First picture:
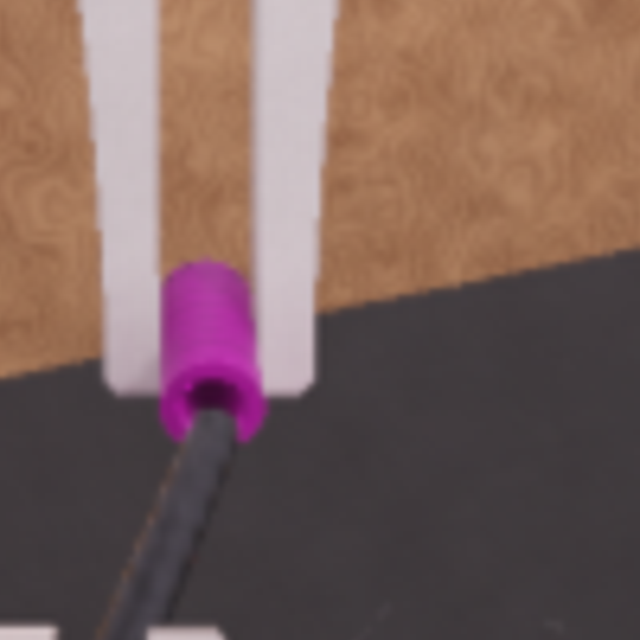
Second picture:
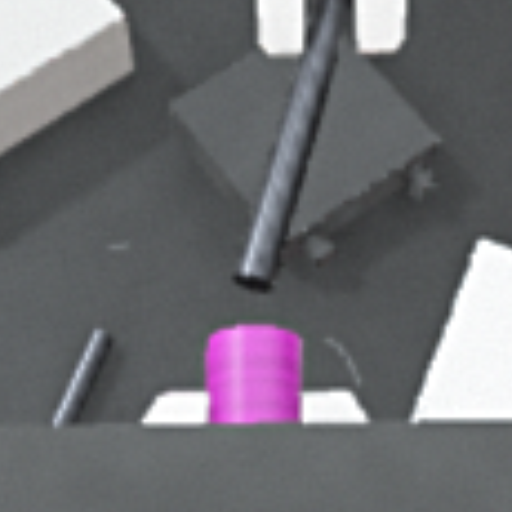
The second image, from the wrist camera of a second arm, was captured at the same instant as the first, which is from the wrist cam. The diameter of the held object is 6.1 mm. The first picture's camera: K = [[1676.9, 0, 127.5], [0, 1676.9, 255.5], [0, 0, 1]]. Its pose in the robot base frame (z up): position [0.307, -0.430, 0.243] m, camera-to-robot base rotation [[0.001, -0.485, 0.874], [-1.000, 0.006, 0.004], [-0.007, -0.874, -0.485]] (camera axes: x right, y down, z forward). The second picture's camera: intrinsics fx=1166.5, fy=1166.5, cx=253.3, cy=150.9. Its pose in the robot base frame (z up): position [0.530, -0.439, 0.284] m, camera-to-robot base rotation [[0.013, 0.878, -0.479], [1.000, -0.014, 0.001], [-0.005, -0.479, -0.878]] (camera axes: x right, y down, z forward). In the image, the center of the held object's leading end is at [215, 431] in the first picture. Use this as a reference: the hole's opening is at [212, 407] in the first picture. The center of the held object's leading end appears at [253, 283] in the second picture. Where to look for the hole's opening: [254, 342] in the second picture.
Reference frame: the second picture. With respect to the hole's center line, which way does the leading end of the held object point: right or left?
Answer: Left

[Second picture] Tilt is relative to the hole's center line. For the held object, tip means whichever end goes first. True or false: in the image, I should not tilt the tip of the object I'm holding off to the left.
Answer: True

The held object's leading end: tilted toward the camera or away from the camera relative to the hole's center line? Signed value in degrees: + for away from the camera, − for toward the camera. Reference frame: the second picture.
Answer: -1

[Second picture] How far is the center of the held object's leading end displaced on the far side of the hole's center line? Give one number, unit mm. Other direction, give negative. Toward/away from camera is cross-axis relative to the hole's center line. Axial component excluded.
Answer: -2.0

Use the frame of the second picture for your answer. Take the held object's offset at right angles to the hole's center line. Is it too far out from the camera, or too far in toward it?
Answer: Too far in toward the camera, 2.0 mm.
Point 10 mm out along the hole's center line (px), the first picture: [216, 455]
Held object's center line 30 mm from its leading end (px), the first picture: [147, 596]
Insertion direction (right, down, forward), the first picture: [0.00, -0.48, 0.88]
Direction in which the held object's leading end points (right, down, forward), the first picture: [0.27, -0.47, 0.84]
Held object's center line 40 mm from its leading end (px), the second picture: [319, 54]
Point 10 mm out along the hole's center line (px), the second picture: [253, 275]
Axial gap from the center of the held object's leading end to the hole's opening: 8.0 mm
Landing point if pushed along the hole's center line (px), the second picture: [253, 337]
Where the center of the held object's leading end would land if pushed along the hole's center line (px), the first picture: [212, 393]
